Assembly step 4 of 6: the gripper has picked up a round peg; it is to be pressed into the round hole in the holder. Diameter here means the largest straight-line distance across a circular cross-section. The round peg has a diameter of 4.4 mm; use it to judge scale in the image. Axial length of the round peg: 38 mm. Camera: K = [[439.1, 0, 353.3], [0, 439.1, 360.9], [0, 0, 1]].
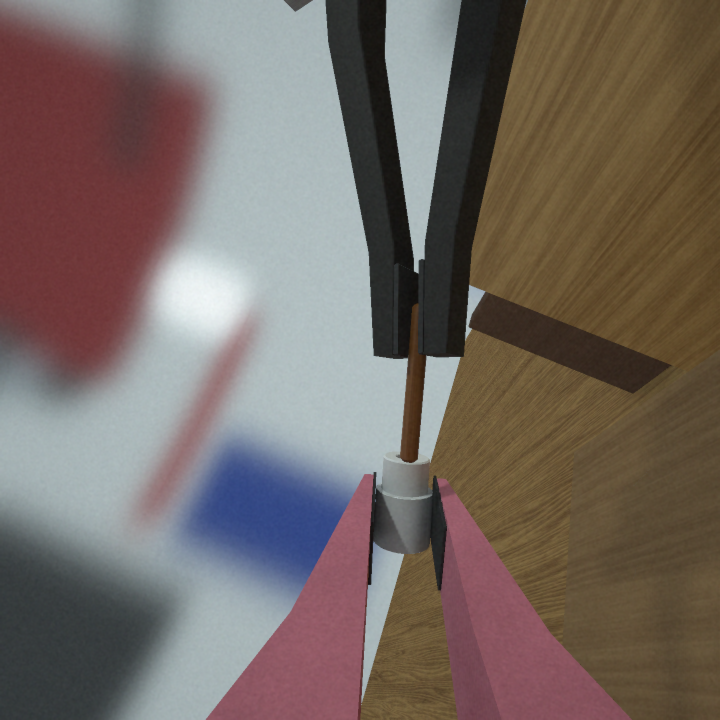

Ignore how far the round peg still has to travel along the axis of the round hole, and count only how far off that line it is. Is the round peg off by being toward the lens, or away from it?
Toward the lens, 16.2 mm.
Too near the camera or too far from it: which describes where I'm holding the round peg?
Too near the camera.
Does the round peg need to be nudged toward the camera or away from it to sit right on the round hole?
Away from it
